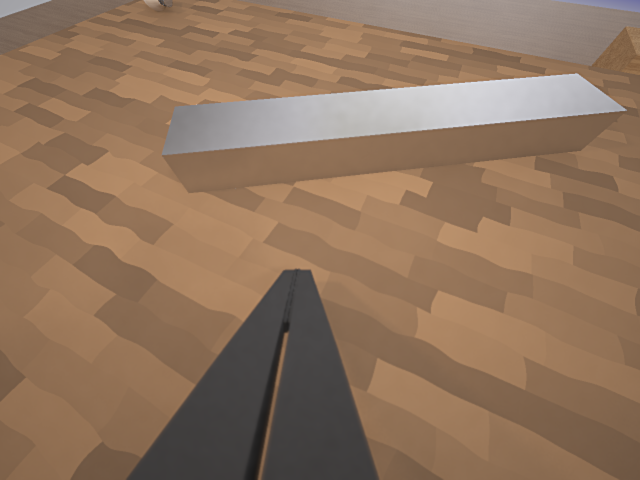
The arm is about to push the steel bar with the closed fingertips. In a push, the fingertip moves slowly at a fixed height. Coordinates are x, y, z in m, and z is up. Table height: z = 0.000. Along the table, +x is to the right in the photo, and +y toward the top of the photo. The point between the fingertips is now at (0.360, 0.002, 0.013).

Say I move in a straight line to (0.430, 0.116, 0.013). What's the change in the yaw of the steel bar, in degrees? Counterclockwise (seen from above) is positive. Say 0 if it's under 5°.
0

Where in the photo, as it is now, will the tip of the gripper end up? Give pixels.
(404, 121)

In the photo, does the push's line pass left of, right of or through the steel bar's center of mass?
Through it
